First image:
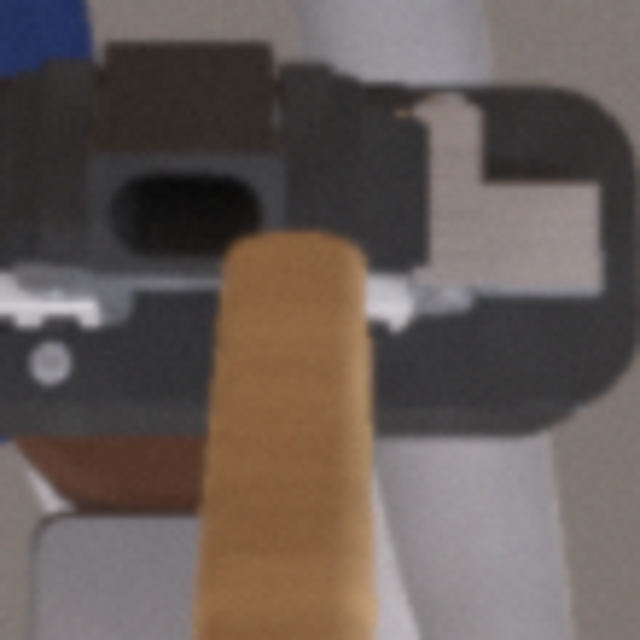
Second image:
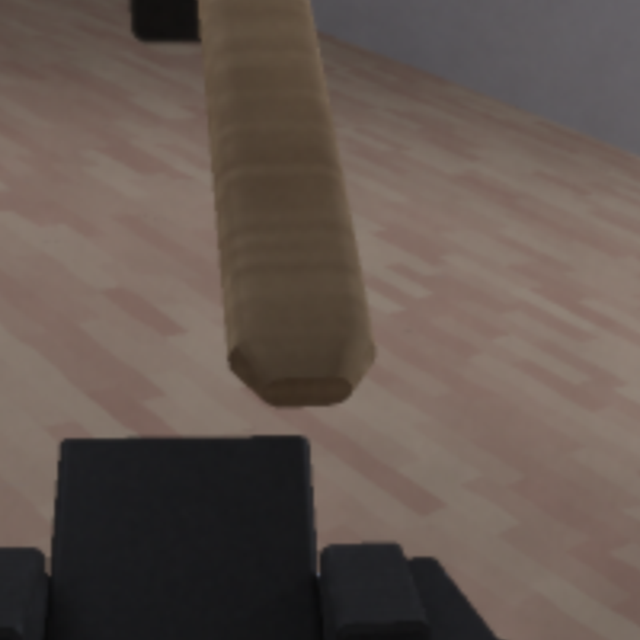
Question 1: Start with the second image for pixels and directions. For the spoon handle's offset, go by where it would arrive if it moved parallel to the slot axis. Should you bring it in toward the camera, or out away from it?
In toward the camera

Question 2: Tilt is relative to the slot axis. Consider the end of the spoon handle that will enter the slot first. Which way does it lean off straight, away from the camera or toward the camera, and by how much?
Away from the camera, 3°

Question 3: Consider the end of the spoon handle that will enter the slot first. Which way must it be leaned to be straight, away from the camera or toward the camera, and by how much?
Toward the camera, 3°

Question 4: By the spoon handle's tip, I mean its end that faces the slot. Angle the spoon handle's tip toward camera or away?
toward

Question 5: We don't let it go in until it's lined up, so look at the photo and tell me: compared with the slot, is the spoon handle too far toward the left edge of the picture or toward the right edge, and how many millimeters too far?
Toward the right edge, 11 mm

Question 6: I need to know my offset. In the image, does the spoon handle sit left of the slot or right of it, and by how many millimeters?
Right of it, 11 mm

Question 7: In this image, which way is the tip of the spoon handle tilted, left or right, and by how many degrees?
Right, 3 degrees

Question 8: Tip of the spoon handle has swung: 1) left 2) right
2

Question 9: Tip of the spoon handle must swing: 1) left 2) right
1
